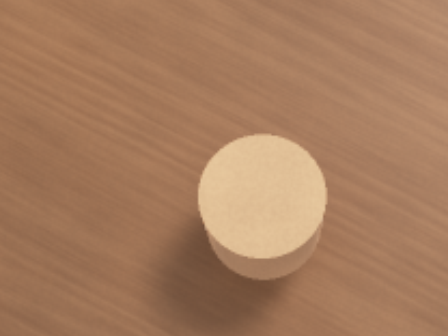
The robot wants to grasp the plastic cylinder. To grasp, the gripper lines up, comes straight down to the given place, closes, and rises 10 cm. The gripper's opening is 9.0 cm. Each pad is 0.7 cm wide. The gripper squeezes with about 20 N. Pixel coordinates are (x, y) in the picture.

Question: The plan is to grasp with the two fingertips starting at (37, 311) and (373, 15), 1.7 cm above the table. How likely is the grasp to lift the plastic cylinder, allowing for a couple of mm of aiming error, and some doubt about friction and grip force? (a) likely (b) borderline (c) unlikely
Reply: c
